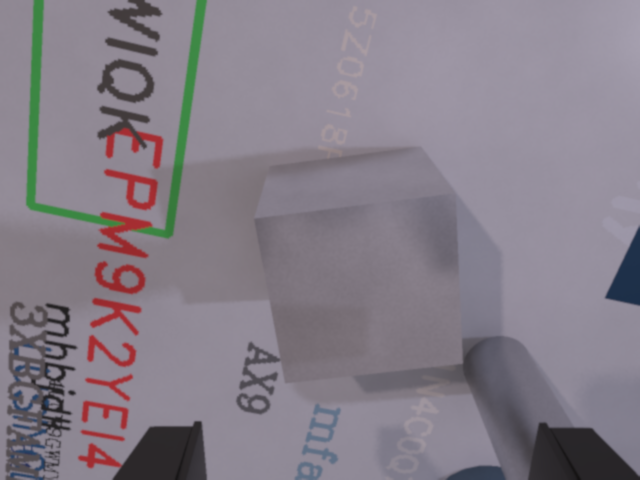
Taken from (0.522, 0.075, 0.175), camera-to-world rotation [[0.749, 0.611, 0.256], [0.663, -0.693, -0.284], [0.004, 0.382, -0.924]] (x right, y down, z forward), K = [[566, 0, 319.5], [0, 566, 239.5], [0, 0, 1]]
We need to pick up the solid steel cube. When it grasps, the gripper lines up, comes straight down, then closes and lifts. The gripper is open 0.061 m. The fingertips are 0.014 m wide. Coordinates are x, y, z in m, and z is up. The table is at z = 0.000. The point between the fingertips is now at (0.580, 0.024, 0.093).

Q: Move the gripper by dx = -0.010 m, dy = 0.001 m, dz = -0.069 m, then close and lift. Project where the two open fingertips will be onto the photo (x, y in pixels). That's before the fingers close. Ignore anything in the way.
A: (223, 259) and (430, 260)

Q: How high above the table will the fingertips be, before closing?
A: 0.023 m

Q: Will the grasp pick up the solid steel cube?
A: No.

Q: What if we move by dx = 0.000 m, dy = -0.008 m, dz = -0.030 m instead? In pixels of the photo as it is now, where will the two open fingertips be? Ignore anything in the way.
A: (208, 378) and (462, 379)

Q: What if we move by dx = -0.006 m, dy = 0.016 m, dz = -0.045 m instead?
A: (257, 269) and (502, 271)

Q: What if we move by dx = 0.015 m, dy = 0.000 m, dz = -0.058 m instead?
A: (284, 331) and (496, 332)
